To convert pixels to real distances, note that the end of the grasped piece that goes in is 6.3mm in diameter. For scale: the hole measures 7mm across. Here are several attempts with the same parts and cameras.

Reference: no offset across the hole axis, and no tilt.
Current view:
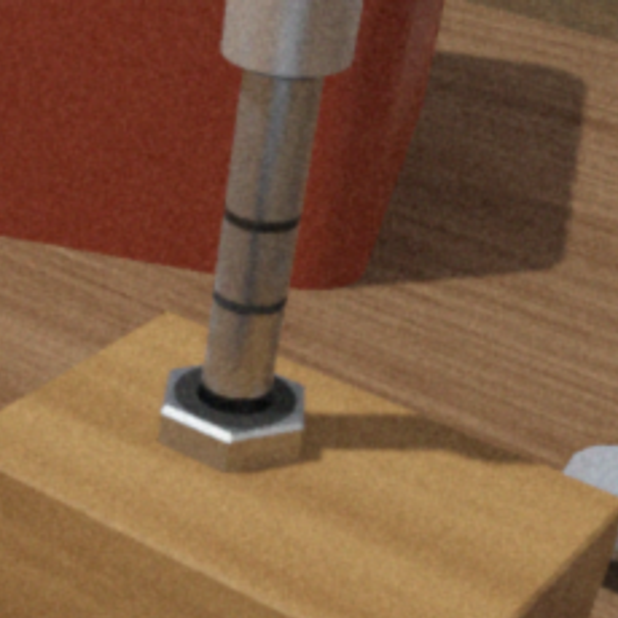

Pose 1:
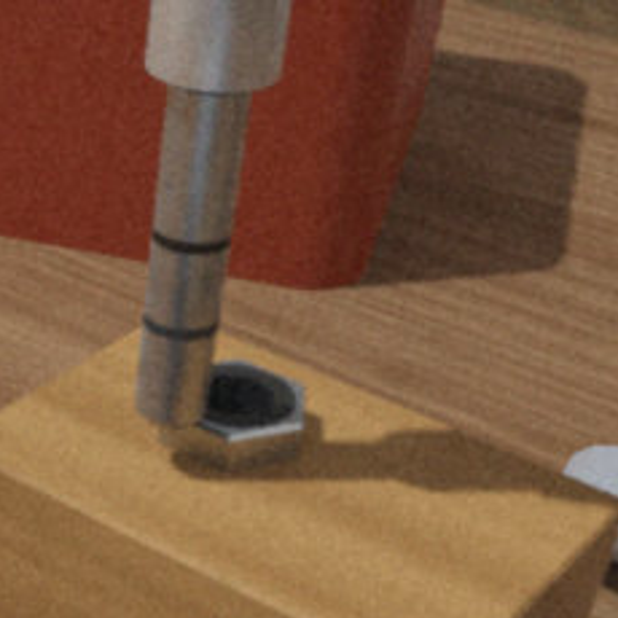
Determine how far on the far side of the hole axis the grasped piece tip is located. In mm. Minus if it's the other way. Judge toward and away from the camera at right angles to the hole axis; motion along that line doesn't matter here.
-6.5

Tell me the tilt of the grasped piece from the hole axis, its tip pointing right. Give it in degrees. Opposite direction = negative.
0

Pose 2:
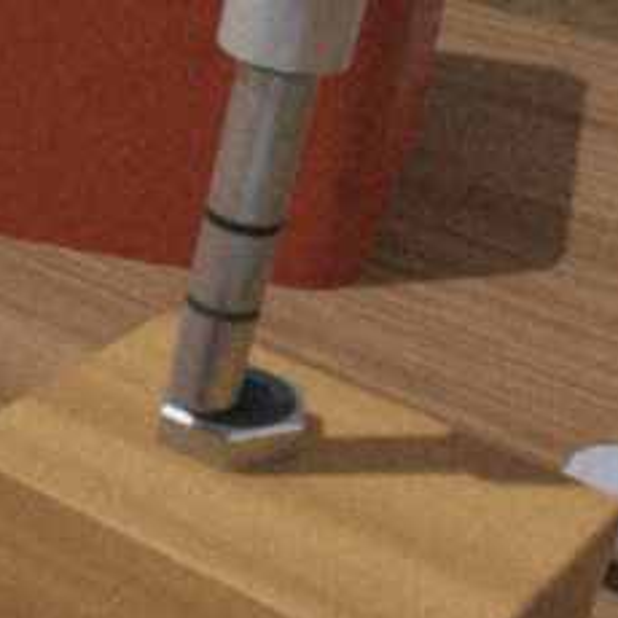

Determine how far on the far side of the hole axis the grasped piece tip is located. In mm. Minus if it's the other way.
-5.1

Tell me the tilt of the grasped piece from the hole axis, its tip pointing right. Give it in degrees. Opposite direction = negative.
-5

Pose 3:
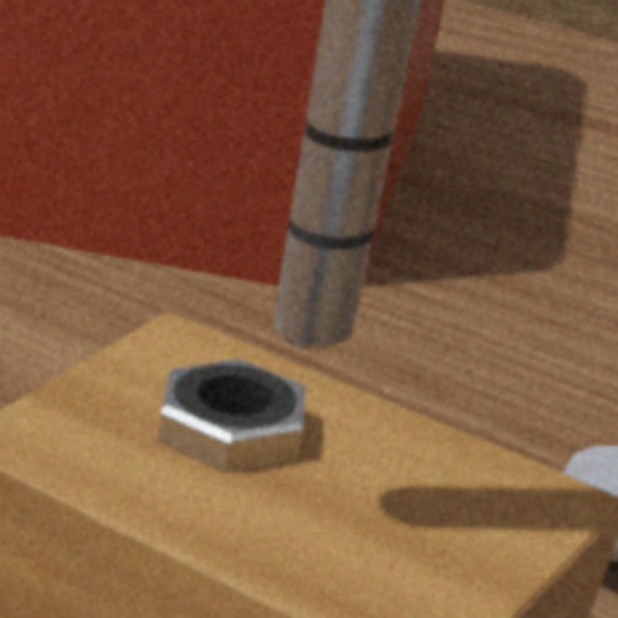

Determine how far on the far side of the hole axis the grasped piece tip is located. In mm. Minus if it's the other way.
-10.8

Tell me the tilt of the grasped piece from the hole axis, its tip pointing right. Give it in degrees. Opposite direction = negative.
0
